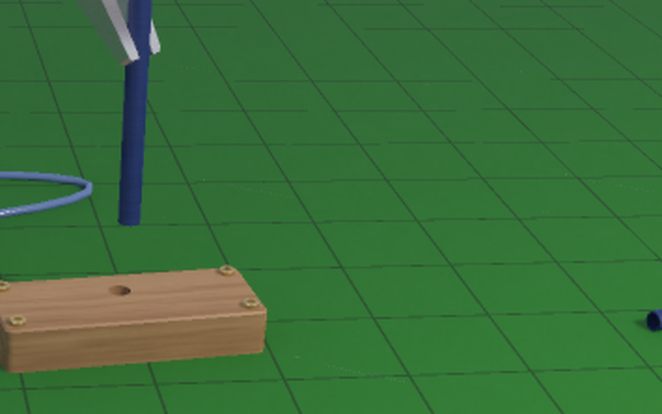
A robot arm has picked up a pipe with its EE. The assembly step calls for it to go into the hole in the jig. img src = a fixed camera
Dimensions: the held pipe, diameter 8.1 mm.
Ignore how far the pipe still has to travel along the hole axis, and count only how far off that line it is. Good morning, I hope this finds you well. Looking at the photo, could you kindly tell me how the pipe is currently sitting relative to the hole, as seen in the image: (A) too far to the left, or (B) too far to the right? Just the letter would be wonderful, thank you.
B
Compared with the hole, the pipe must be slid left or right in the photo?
Left
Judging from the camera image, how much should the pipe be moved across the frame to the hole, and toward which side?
2.4 mm toward the left
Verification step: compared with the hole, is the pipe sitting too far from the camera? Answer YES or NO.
YES
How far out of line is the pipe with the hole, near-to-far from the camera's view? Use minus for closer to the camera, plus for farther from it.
+2.8 mm
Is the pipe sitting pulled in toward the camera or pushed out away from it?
Pushed out away from the camera, 2.8 mm.
